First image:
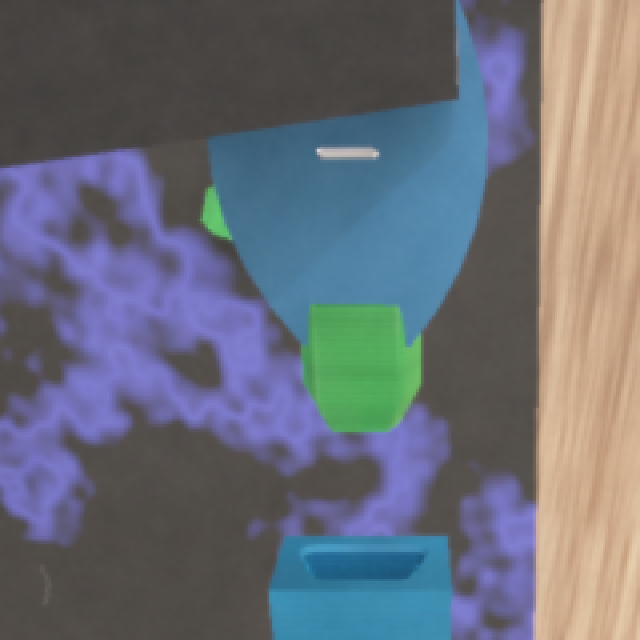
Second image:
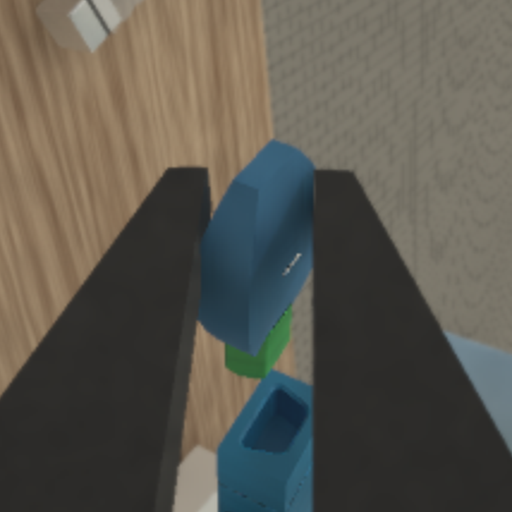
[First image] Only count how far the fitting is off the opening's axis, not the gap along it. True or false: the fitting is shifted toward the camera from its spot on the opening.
False
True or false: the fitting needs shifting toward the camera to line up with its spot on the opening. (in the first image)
True
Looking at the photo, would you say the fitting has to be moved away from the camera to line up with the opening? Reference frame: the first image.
No
